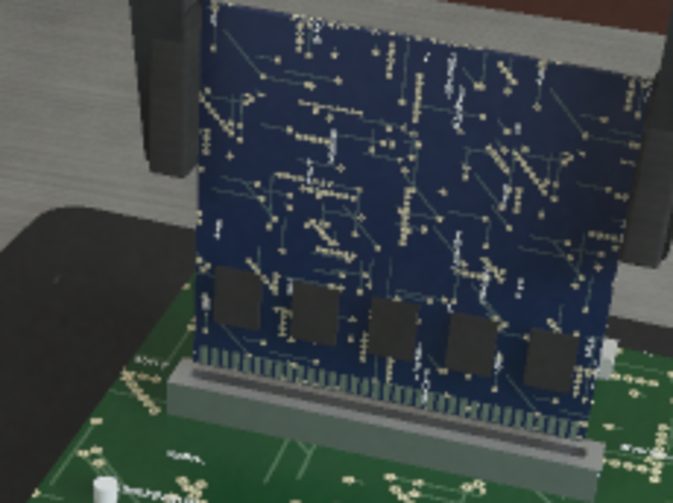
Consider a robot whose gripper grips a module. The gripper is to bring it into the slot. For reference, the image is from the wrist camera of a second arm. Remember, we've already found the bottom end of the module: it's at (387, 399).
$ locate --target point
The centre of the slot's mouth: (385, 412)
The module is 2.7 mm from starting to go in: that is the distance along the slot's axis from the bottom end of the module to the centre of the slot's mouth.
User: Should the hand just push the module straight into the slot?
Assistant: Yes. It's lined up and straight, so slide it straight in.
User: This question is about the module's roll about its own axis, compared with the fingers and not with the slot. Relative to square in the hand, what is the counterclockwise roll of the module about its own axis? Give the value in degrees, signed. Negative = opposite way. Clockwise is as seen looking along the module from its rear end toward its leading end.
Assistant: 0
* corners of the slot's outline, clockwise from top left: (193, 368), (587, 448), (584, 458), (188, 376)
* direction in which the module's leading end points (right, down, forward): [-0.11, 0.82, 0.56]
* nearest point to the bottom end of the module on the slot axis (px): (387, 399)
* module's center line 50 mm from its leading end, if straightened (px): (414, 142)
